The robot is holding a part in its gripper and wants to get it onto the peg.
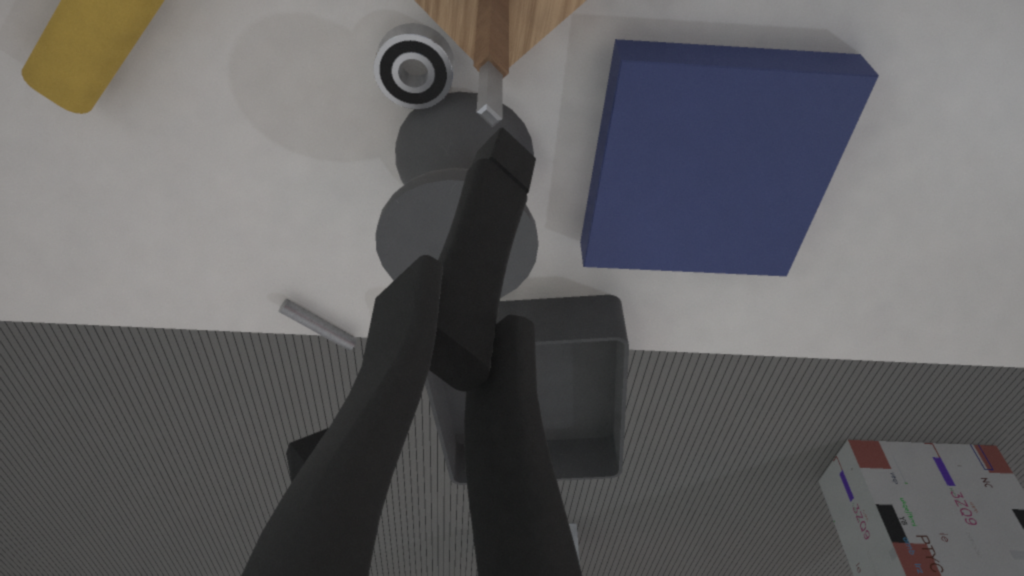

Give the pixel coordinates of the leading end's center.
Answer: (506, 155)
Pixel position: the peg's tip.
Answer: (489, 117)
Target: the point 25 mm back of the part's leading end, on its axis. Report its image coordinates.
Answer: (493, 198)
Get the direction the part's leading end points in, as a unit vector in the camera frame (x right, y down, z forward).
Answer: [0.12, -0.58, 0.81]
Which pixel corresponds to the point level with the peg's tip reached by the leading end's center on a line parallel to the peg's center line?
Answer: (506, 132)
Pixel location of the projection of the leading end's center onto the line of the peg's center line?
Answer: (488, 139)
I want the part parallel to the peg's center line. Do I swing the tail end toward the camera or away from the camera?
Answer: Away
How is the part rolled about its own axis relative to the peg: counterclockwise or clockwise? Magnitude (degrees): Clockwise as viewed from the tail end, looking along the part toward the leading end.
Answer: 5.4° counterclockwise
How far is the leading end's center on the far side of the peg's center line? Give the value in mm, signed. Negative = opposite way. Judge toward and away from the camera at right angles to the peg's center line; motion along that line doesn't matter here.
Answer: 4.8
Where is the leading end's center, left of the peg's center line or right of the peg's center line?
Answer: Right
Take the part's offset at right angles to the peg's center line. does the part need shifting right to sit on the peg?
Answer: no
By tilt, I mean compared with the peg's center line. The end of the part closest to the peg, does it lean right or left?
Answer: It leans right.
